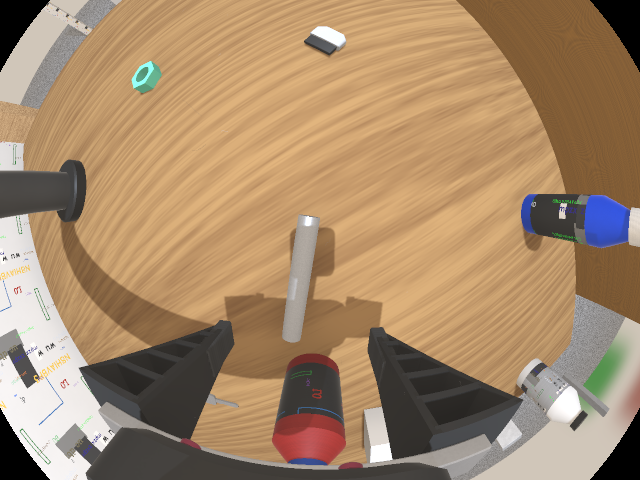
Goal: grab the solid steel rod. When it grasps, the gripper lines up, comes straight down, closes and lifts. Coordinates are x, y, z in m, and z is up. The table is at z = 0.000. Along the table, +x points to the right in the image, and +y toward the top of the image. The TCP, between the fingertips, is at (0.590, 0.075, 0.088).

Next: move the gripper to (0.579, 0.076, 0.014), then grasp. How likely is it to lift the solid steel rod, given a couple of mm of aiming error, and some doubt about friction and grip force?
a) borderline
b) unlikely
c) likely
b
